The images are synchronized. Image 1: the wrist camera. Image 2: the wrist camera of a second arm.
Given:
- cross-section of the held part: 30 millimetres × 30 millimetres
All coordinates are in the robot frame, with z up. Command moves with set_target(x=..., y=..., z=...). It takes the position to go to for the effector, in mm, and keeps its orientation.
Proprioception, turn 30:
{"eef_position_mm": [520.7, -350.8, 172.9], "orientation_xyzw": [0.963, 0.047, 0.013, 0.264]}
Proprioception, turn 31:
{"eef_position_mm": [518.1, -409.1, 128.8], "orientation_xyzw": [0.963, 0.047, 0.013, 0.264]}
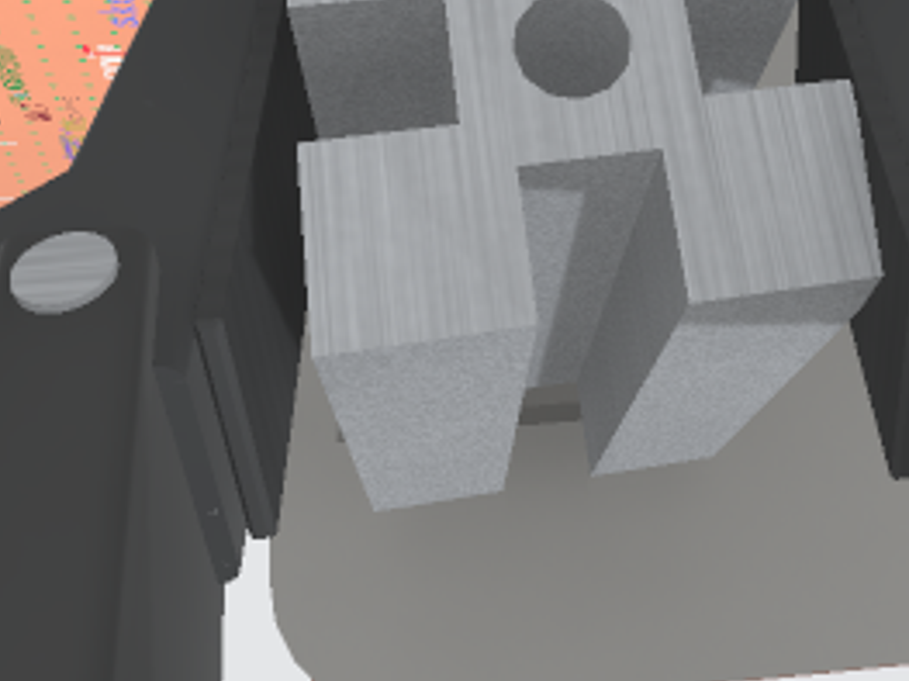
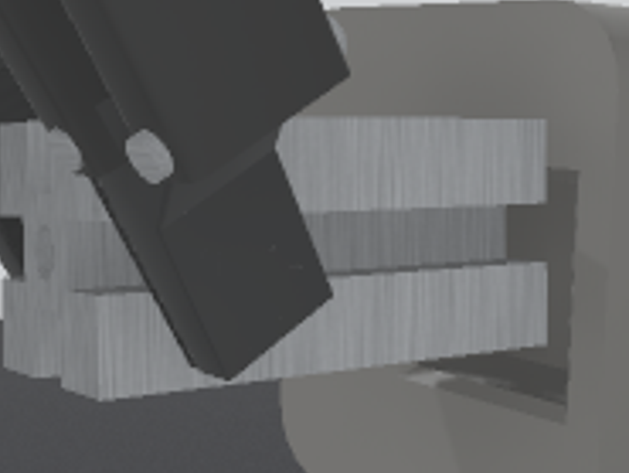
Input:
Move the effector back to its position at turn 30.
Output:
set_target(x=520.7, y=-350.8, z=172.9)
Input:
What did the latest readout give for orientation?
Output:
[0.963, 0.047, 0.013, 0.264]
